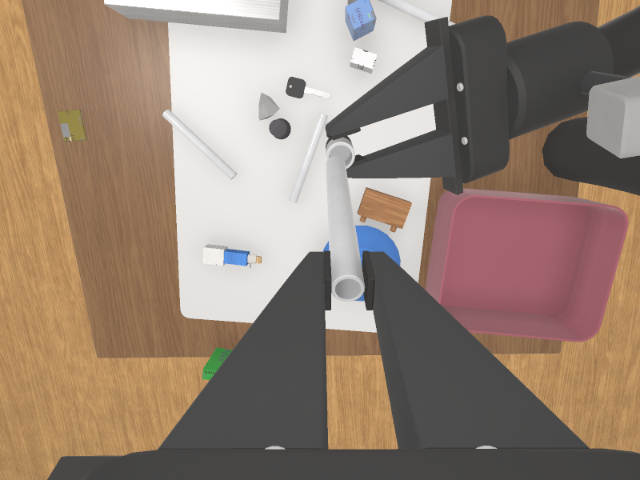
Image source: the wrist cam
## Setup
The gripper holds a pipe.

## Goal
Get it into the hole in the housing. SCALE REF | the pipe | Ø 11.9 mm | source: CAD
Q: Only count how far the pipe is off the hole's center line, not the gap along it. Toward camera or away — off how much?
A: 5 mm away from the camera.
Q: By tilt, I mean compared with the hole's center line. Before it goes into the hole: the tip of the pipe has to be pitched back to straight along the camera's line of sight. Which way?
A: Away from the lens
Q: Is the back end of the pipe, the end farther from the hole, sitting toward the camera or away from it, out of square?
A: Away from it
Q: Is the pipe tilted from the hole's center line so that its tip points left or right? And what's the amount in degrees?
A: right, 1°
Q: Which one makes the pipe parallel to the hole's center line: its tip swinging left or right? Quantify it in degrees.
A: left, 1°
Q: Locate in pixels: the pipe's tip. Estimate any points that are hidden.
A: [335, 165]
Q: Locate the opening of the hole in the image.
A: [340, 156]
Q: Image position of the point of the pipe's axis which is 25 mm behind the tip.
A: [337, 181]
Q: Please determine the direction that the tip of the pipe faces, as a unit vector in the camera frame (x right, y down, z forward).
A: [0.00, -0.53, 0.85]
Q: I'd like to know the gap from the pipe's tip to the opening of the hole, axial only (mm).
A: 1 mm
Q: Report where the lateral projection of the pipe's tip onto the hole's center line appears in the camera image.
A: [340, 156]
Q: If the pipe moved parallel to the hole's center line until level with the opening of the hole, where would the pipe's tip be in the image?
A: [335, 164]
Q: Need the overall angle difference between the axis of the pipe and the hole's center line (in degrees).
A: 4°
